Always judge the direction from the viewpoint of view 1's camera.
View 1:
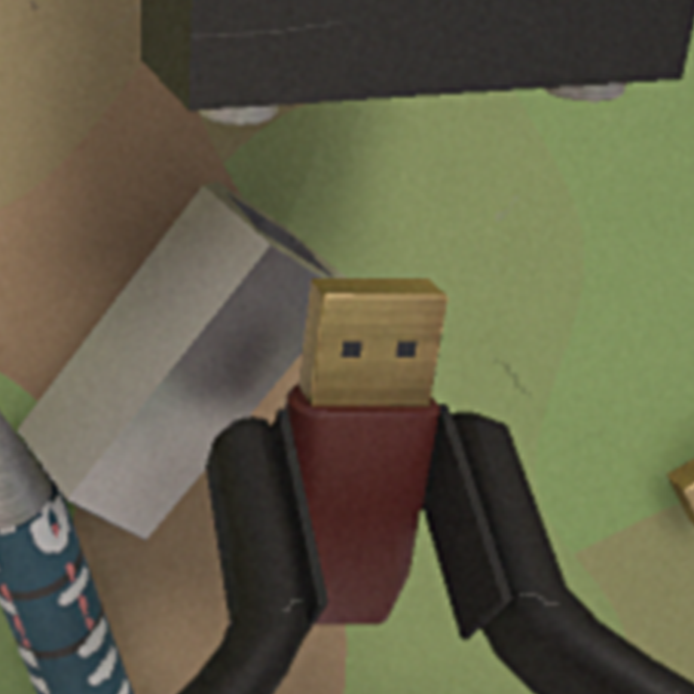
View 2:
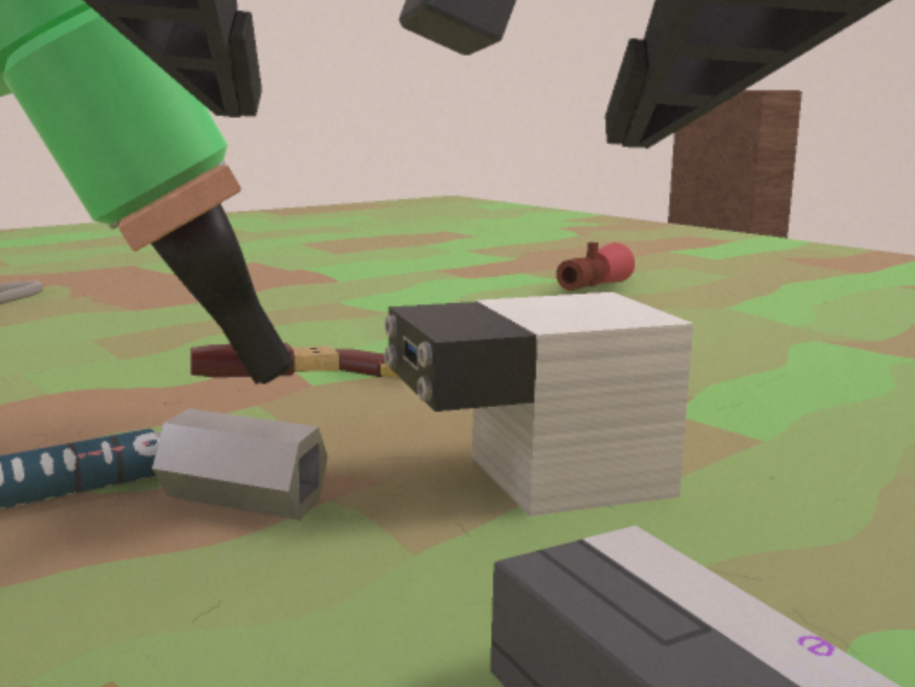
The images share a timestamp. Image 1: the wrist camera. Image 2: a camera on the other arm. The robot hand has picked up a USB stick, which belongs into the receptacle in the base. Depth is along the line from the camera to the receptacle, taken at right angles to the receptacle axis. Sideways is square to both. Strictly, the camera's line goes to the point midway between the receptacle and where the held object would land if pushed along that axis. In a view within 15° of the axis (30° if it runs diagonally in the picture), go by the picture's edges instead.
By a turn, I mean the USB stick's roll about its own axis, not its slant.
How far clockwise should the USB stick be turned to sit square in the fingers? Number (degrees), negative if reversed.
0
